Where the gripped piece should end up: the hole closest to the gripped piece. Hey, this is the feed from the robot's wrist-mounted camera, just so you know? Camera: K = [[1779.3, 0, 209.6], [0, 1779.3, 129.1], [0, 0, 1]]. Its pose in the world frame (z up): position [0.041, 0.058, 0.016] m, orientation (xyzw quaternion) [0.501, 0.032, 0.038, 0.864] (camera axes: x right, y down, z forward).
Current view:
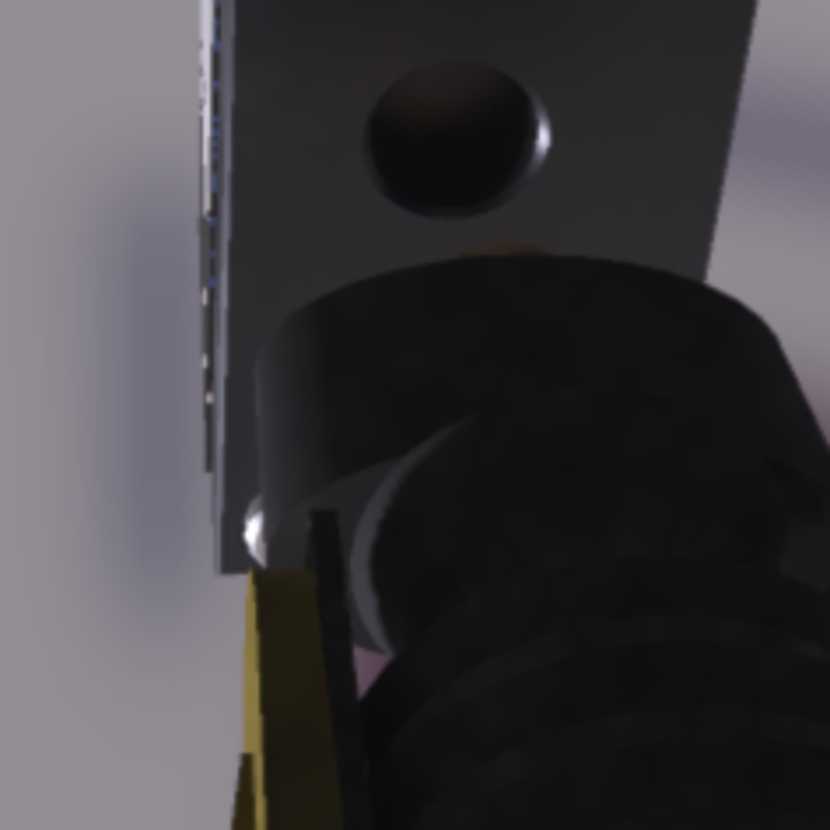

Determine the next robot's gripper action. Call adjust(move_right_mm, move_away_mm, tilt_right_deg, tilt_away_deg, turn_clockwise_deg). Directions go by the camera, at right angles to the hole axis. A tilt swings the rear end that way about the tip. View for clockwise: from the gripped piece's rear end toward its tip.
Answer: adjust(0.0, 0.0, 1, 0, 0)
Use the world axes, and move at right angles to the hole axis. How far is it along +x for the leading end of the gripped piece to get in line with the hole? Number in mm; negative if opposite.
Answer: 0.0
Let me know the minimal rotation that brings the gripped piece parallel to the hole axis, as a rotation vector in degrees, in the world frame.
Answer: [0, 0, 0]
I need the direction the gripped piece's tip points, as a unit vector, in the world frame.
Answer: [0.09, -1.00, -0.01]
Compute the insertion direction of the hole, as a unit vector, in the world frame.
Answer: [0.08, -1.00, 0.00]
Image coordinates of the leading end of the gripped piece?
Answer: (499, 297)
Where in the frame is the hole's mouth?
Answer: (455, 141)
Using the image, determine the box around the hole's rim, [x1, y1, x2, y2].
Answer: [370, 66, 540, 212]
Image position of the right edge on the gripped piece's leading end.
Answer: (567, 279)
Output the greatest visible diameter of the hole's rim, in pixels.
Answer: 172
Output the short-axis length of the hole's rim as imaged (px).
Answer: 144
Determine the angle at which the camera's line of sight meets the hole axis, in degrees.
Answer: 31
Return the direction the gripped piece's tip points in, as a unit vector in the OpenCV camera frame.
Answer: [-0.01, -0.50, 0.86]
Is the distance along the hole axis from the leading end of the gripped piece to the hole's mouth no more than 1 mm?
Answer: no
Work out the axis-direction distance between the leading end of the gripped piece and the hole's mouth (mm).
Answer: 16.1
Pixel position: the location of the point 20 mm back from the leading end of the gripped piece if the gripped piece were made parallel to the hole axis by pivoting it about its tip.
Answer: (576, 571)
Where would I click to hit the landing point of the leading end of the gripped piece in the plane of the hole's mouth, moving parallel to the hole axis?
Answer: (456, 141)
